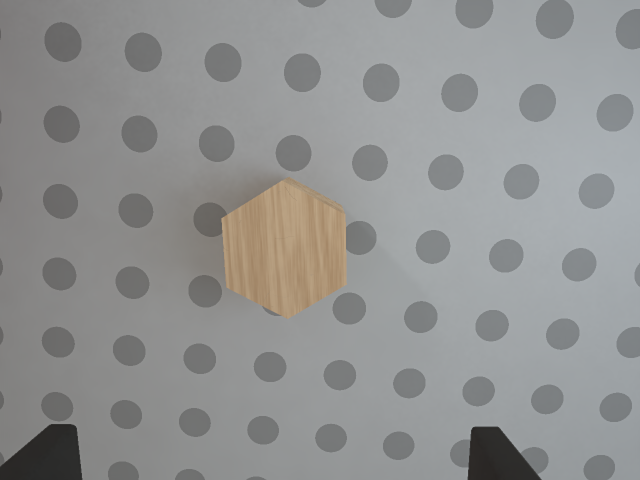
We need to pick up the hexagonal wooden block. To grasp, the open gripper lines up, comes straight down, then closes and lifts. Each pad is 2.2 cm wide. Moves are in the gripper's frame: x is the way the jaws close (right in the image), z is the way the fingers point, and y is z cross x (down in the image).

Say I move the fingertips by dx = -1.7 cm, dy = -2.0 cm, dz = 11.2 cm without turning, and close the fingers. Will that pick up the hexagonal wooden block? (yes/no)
yes
